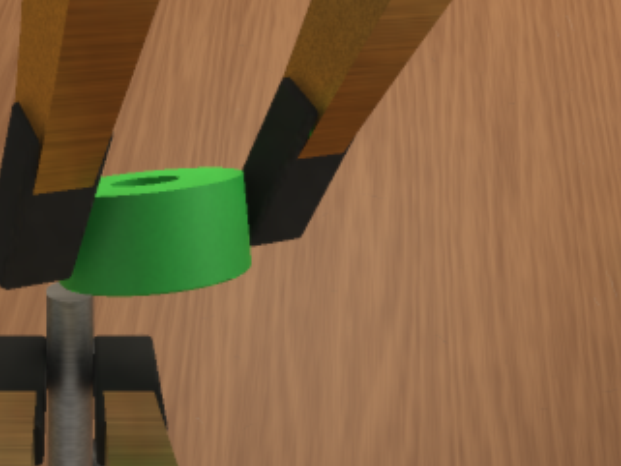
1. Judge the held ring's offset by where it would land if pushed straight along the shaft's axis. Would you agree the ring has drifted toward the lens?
Yes
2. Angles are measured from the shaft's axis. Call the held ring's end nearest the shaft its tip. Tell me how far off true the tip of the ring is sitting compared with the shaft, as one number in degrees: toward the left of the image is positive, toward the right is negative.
-7.1°
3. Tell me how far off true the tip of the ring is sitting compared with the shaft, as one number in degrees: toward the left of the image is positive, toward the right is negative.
-7.1°
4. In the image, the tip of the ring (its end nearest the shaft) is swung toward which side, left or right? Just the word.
right
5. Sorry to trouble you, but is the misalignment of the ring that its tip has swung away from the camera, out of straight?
No
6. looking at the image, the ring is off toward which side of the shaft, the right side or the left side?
the right side
